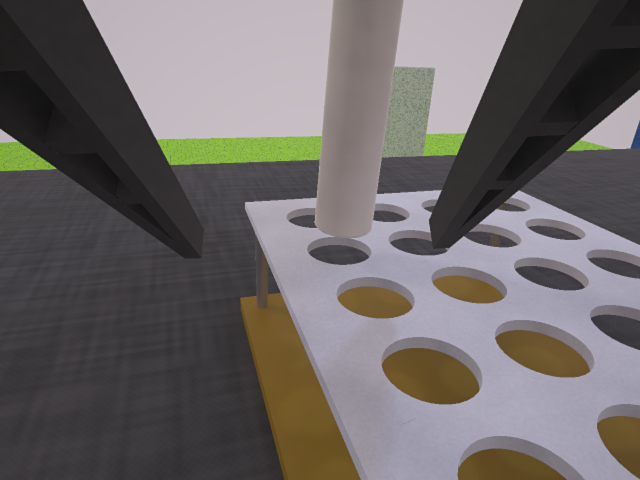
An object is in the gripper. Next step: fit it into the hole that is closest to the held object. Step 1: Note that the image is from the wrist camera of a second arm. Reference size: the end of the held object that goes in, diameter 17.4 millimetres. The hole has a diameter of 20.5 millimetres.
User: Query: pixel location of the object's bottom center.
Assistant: (342, 227)
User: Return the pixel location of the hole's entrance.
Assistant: (339, 249)
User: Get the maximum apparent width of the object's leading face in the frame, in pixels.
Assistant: 51 px
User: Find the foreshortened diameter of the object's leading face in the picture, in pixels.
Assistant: 19 px
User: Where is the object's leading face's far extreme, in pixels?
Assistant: (343, 218)
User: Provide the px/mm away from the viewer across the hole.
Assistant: 1.4
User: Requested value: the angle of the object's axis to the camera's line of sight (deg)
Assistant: 68.0°
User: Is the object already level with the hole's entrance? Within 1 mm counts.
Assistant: No
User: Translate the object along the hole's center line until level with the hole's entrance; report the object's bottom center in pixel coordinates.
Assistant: (341, 254)
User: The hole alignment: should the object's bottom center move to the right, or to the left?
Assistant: Left
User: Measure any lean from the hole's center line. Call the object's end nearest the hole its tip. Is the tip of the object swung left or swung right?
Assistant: It's swung left.
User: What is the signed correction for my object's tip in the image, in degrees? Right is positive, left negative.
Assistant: 2.2°
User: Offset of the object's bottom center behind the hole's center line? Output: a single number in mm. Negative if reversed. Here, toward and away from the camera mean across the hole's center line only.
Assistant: -4
